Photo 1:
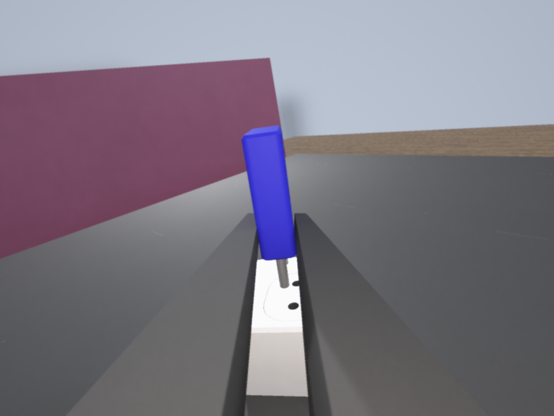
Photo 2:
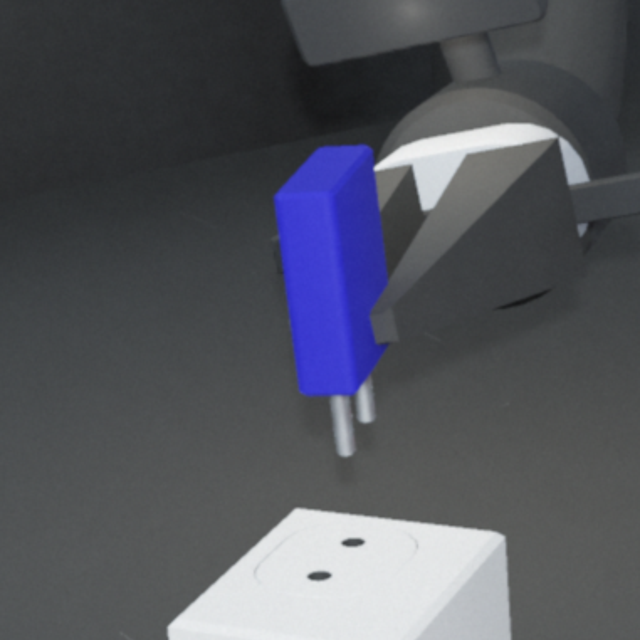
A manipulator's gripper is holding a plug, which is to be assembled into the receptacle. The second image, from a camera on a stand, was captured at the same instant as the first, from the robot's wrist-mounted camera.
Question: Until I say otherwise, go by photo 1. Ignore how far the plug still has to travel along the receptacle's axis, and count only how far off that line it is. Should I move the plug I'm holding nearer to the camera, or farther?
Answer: I should move it farther.
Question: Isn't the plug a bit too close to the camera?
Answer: Yes
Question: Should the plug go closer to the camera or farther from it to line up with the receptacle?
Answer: Farther
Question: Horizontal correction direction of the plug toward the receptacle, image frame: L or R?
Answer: R
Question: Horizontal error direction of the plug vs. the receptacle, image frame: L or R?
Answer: L
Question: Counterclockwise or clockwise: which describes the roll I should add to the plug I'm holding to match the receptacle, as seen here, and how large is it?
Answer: Clockwise, 8.7°.
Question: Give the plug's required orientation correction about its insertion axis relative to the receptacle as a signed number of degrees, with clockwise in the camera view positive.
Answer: 8.7°
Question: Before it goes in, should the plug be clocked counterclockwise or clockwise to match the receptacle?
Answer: clockwise
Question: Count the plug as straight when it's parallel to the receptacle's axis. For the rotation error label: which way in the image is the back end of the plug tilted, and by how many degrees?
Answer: Right, 2.3°
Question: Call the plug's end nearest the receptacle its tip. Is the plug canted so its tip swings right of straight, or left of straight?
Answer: Left
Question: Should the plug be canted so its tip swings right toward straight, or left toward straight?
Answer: Right
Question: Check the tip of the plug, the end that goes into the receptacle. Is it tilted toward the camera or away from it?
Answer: Toward the camera
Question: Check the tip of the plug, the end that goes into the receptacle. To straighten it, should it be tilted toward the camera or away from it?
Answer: Away from it
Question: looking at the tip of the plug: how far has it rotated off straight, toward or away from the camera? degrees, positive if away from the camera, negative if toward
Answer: -1.5°
